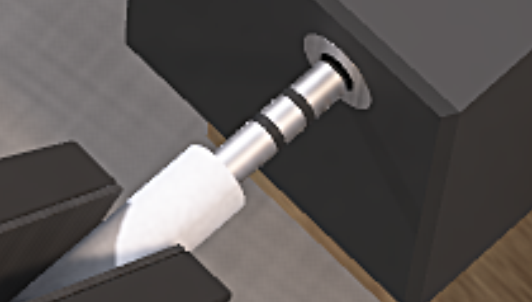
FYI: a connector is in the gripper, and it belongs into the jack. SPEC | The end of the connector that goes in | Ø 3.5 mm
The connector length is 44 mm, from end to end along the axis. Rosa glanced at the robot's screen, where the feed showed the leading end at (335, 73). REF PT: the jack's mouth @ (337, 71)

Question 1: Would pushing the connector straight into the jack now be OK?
Yes. It's lined up and straight, so slide it straight in.

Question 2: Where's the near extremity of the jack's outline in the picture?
(343, 65)

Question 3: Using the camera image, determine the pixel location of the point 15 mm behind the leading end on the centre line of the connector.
(208, 183)

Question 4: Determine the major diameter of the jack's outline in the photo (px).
48

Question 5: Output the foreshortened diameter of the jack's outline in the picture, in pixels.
17

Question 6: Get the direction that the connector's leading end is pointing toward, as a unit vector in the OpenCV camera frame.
[0.73, -0.60, 0.32]

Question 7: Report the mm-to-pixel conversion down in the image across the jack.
11.9

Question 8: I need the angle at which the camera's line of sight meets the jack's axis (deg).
69

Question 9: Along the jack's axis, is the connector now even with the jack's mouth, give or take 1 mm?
yes

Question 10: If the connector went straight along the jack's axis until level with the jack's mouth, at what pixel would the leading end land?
(337, 72)
